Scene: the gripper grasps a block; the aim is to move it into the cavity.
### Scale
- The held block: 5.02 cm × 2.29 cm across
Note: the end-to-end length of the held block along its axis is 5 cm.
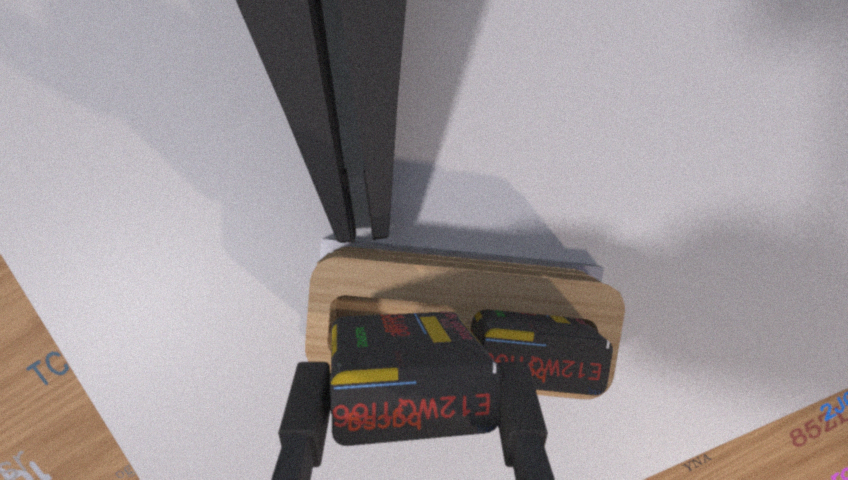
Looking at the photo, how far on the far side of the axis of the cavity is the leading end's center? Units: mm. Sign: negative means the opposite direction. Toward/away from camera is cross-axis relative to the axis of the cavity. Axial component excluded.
-1
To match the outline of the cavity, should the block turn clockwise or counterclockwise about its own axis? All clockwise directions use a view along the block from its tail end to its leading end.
Clockwise
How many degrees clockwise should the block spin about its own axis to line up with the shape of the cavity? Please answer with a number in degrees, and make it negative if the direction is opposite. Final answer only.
6
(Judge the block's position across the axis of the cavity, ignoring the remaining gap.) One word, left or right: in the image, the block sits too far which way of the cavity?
right
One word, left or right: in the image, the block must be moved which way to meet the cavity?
left
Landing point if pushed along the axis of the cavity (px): [397, 329]
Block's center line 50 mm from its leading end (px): [418, 404]
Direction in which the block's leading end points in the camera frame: [-0.16, -0.16, 0.97]
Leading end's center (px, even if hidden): [396, 341]
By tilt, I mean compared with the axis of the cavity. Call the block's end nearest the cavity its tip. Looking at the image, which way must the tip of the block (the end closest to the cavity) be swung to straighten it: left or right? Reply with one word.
right
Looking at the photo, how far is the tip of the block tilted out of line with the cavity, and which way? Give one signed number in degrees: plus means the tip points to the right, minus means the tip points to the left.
-9°
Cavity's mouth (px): [392, 331]
